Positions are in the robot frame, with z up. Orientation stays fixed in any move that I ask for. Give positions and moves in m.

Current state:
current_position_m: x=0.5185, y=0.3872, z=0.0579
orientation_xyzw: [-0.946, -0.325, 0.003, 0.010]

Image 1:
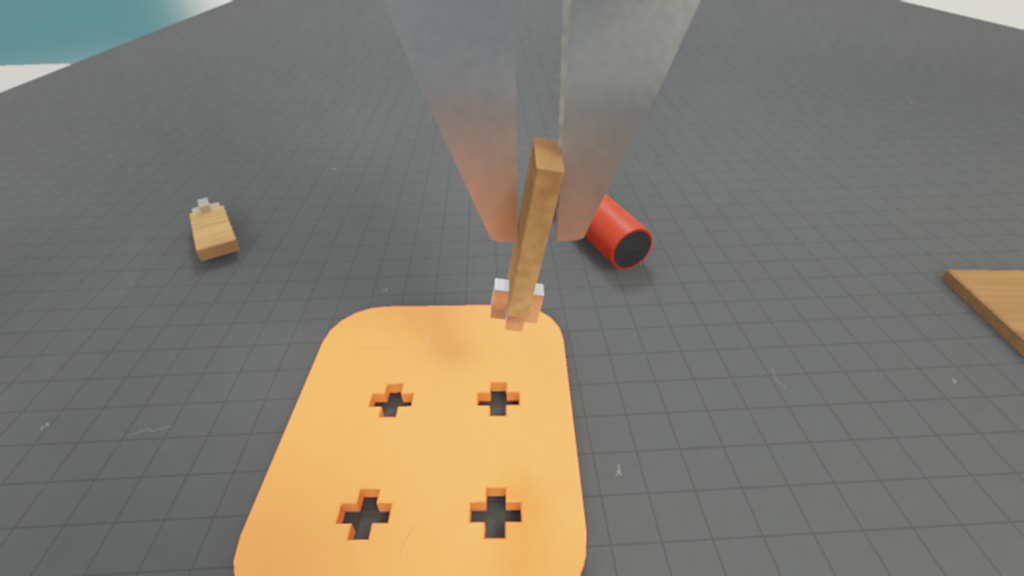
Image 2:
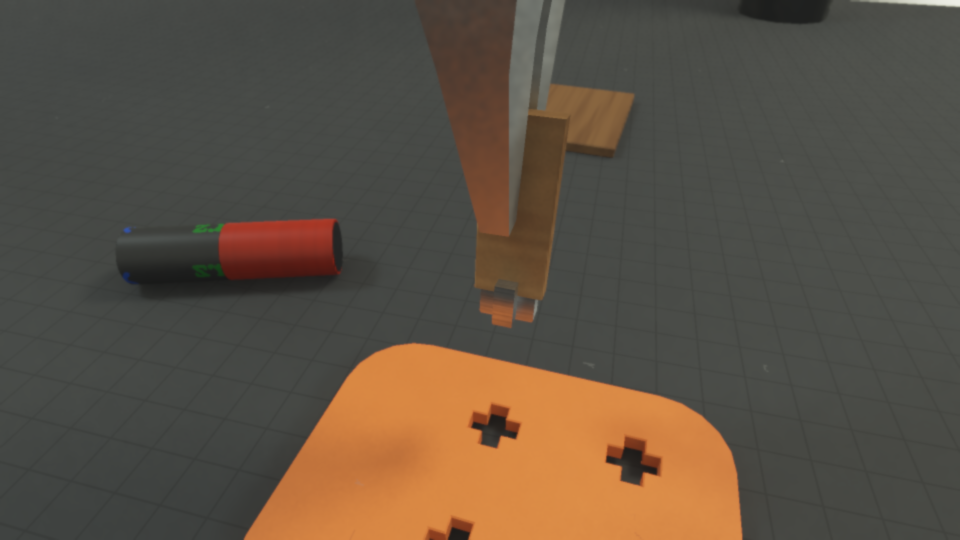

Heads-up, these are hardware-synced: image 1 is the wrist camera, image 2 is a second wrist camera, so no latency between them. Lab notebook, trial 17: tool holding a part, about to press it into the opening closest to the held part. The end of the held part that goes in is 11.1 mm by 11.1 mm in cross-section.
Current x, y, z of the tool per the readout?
x=0.5185, y=0.3872, z=0.0579

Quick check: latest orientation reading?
[-0.946, -0.325, 0.003, 0.010]

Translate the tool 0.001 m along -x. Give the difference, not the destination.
x=-0.0010, y=0.0000, z=0.0000
